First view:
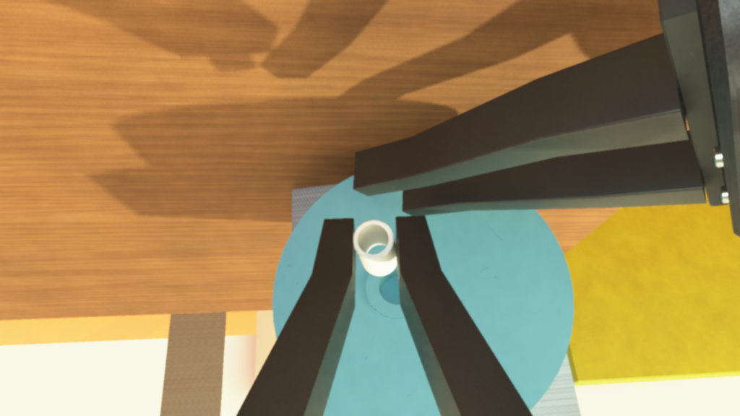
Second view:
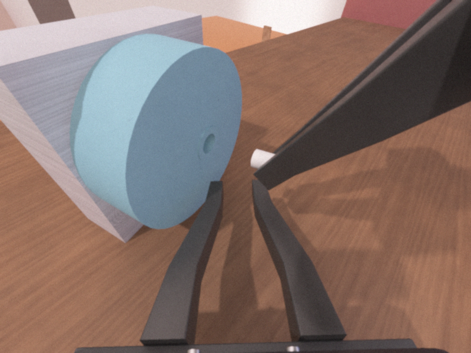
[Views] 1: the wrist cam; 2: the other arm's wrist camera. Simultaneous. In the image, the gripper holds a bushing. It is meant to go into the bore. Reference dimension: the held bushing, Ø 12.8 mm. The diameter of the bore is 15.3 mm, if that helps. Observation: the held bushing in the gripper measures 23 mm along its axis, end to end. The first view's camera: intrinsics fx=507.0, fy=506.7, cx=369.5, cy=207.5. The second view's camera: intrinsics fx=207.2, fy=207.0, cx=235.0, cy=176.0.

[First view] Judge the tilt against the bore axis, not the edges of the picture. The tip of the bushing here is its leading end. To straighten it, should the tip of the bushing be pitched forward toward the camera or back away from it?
The tip should be pitched forward toward the camera.

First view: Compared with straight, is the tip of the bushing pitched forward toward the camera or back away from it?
The tip is pitched back away from the camera.

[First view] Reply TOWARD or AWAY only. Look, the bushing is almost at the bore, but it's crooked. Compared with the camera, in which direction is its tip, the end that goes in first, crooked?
AWAY

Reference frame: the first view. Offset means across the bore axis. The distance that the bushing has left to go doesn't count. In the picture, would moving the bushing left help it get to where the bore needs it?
No

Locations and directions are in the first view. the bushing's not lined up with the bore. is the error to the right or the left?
to the left

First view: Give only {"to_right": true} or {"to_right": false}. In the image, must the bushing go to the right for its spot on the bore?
{"to_right": true}
